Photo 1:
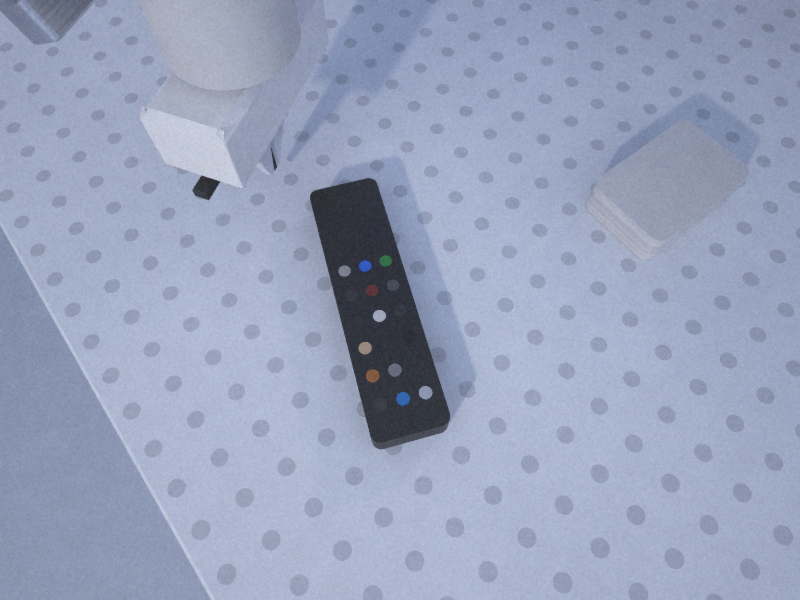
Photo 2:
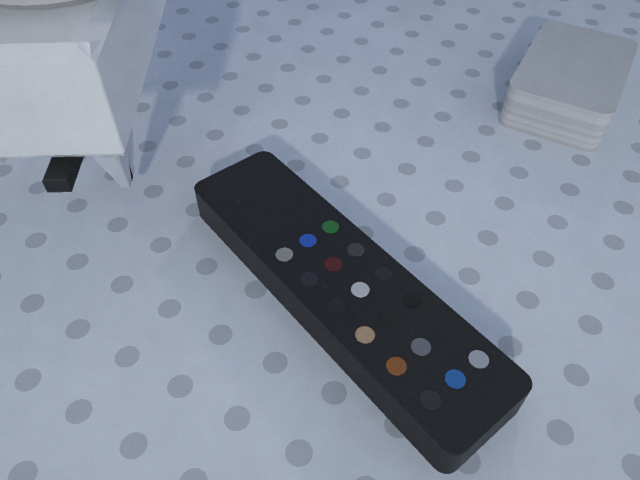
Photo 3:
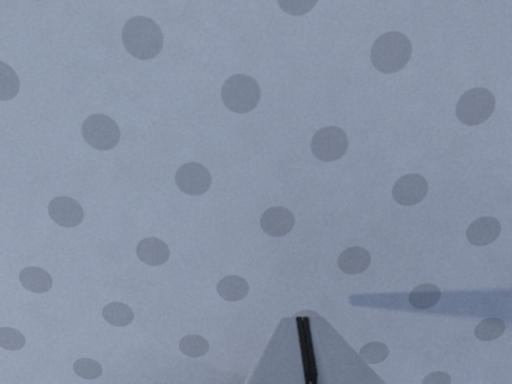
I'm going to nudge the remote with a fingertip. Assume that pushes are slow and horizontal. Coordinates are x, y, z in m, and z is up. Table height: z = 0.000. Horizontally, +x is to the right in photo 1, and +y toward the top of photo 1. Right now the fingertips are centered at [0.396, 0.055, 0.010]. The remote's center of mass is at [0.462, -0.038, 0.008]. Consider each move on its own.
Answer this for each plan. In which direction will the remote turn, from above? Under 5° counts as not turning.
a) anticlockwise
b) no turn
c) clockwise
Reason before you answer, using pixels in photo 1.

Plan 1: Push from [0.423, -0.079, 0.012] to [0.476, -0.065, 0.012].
Center of mass: [374, 303]
Path: [300, 371] to [400, 345]
Looking along the push, its line passes 0.030 m right of the center of mass.
Pushing on the right turns it counterclockwise.
Answer: a

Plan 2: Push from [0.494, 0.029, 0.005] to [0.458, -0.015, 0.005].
Center of mass: [374, 303]
Path: [430, 206] to [369, 270]
Looking along the push, its line passes 0.017 m right of the center of mass.
Pushing on the right turns it counterclockwise.
Answer: a

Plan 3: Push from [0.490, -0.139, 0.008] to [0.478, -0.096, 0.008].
Center of mass: [374, 303]
Path: [428, 489] to [403, 404]
The line of the push goes through the center of mass.
That leaves almost no lever to turn it.
Answer: b
